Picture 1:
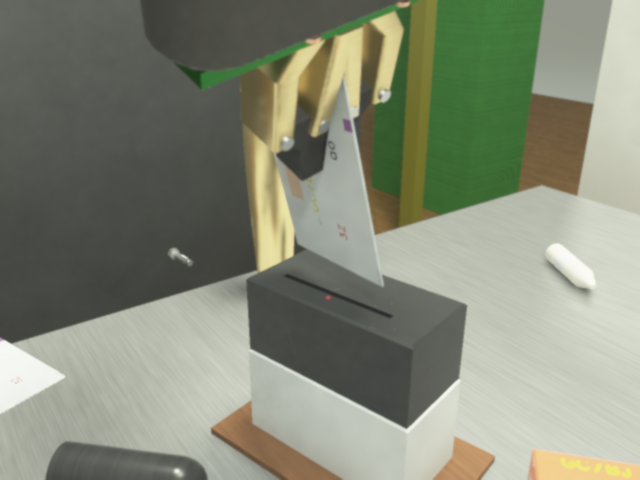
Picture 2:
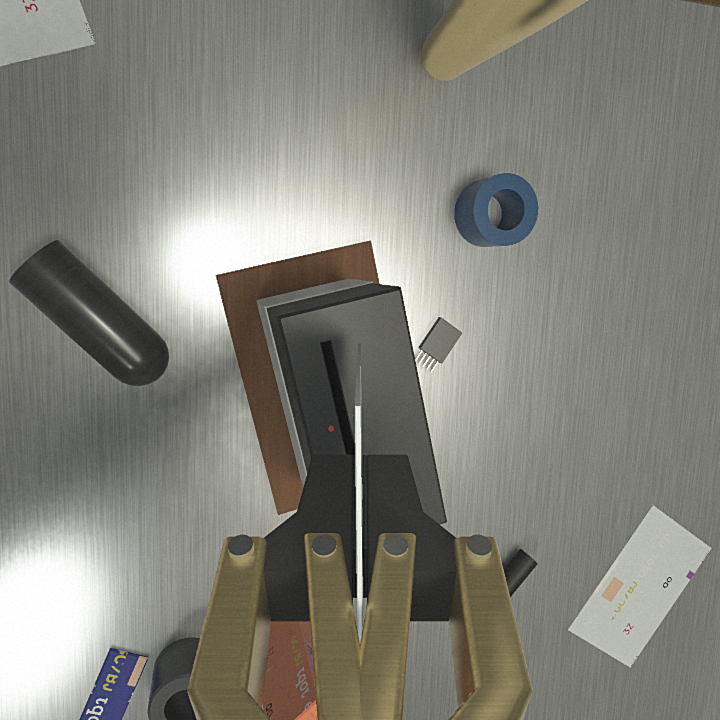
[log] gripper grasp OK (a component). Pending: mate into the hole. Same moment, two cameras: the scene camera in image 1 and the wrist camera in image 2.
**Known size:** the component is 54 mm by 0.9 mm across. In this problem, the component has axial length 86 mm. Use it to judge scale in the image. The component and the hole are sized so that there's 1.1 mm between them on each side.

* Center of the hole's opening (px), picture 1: (335, 294)
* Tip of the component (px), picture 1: (337, 263)
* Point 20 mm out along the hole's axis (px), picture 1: (335, 250)
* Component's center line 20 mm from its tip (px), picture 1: (328, 222)
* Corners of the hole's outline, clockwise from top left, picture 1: (283, 275), (288, 273), (394, 314), (389, 317)
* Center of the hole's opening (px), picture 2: (344, 424)
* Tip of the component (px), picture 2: (360, 430)
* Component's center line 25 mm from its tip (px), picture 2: (360, 454)
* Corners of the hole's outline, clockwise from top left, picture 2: (321, 343), (330, 340), (366, 500), (357, 503)
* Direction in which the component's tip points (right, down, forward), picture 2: [0.00, -0.14, 0.99]
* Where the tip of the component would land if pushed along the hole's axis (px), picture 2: (350, 419)
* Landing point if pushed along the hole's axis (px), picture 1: (337, 291)

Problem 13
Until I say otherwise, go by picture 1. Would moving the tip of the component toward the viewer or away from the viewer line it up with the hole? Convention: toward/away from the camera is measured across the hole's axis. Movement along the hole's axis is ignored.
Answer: Toward

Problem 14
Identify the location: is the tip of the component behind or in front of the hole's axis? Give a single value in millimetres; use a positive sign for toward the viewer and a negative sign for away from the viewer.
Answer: -2.4

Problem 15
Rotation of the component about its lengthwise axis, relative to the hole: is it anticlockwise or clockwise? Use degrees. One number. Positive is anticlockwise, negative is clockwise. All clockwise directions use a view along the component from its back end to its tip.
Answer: -12

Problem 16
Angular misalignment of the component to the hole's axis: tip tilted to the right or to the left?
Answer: Right

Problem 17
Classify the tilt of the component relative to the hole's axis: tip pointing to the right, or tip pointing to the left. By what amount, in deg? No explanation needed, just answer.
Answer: 11° right

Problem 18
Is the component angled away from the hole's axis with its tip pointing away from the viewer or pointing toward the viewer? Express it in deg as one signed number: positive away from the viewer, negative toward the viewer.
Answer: 8

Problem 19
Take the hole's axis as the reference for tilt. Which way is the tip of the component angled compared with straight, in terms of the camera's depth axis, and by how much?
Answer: Away from the camera, 8°
